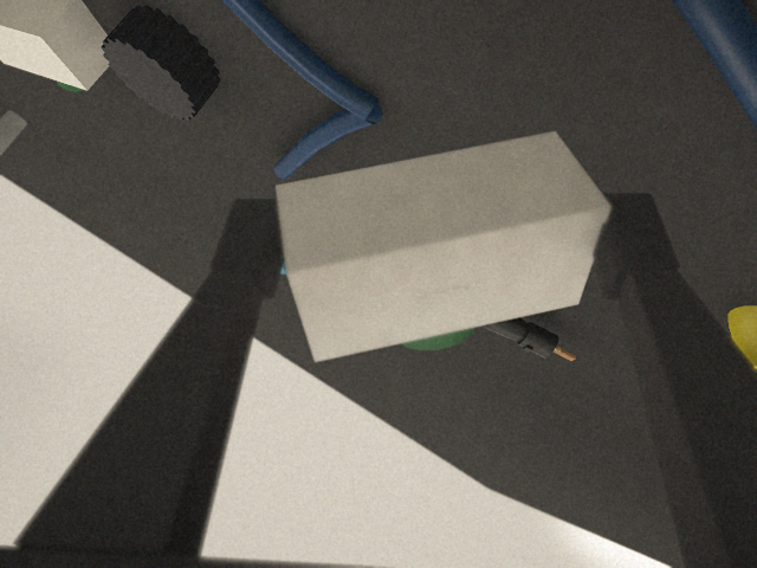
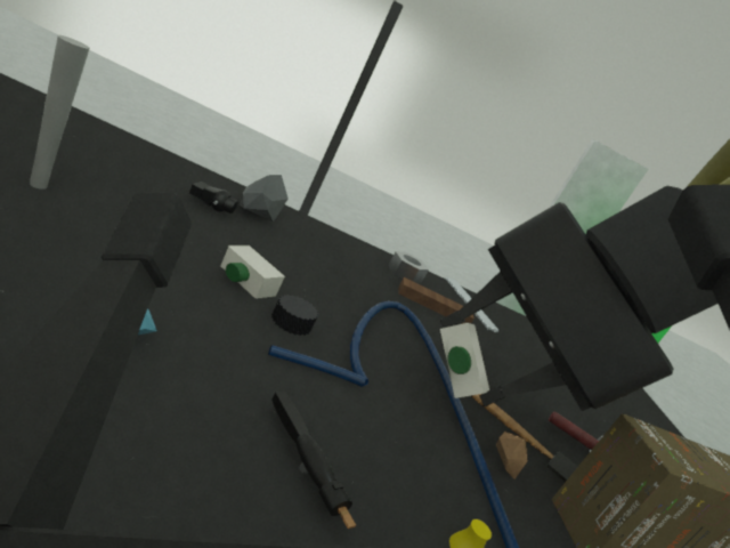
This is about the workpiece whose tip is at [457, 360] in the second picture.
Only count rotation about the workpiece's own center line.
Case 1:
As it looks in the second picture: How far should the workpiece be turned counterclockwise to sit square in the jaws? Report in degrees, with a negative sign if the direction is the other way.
16
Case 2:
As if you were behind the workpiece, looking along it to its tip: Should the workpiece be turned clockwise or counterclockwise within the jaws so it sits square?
clockwise
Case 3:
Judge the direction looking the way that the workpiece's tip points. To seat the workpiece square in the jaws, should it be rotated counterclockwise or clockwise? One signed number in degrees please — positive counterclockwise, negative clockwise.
-16
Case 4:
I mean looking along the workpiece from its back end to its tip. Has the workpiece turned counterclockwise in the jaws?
yes
